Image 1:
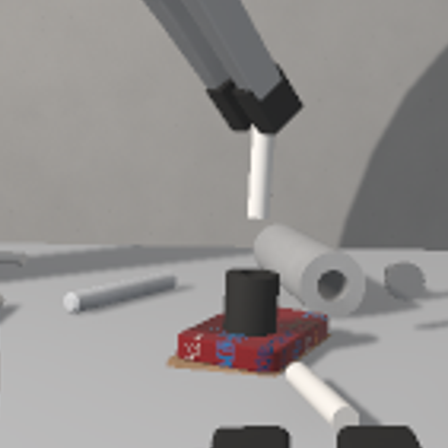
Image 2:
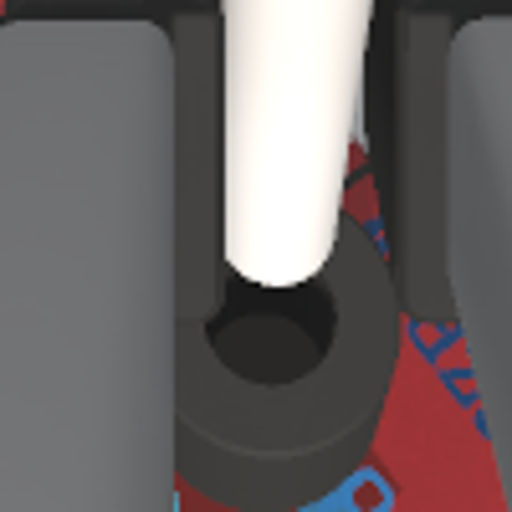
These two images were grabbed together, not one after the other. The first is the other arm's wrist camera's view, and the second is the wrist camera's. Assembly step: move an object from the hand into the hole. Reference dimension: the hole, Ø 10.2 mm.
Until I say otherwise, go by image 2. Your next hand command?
It's lined up and straight, so slide it straight in.
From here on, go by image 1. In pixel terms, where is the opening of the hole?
[253, 272]
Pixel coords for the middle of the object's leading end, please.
[258, 217]
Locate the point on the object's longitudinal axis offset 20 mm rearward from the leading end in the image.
[261, 163]
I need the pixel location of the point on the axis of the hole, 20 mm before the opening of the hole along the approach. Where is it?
[256, 219]
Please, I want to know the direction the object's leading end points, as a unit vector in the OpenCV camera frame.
[-0.07, 0.98, 0.17]
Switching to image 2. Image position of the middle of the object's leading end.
[275, 224]
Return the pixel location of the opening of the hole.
[270, 315]
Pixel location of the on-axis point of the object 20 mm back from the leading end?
[284, 128]
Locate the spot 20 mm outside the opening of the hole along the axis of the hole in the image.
[277, 238]
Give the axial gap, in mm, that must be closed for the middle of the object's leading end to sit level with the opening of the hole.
20.9 mm
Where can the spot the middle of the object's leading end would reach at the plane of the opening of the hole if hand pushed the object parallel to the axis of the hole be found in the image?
[268, 306]
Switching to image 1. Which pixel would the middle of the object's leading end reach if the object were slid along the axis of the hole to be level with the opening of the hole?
[254, 272]
